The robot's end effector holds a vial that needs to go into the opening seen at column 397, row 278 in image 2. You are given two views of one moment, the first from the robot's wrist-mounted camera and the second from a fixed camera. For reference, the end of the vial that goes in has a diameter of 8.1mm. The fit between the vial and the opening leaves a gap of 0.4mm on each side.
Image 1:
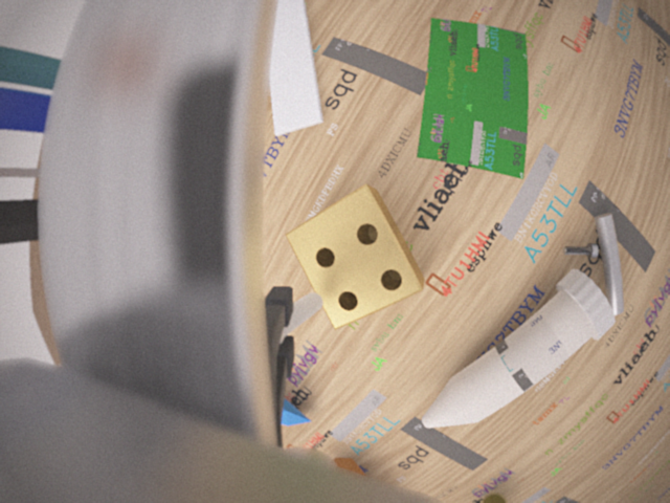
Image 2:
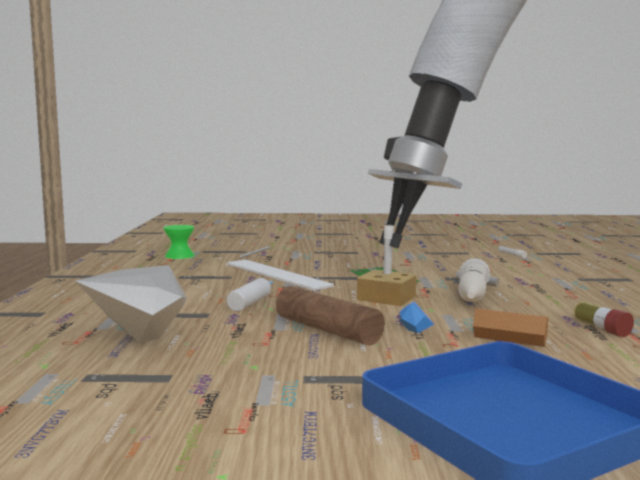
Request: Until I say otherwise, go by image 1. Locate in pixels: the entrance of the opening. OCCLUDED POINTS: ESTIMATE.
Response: (348, 301)

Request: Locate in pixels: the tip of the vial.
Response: (314, 301)

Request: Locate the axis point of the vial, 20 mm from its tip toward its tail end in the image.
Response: (293, 315)

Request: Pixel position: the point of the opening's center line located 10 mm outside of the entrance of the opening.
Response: (340, 307)

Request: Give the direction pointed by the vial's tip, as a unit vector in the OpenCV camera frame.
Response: [0.31, -0.10, 0.94]

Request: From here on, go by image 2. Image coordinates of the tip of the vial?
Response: (387, 273)

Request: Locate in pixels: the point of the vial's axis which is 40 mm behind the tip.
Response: (388, 234)

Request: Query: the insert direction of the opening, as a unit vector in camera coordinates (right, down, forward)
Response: [0.00, 0.98, 0.17]

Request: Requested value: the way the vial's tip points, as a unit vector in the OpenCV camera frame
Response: [-0.02, 0.99, 0.16]

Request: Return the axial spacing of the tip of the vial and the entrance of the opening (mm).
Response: 7 mm

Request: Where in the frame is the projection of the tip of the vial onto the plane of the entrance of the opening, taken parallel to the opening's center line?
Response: (387, 280)

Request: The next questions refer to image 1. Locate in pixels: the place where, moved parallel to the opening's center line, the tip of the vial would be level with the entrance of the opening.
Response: (321, 297)

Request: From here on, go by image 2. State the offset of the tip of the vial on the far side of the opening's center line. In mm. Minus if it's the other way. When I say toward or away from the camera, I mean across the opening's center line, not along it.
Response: -7
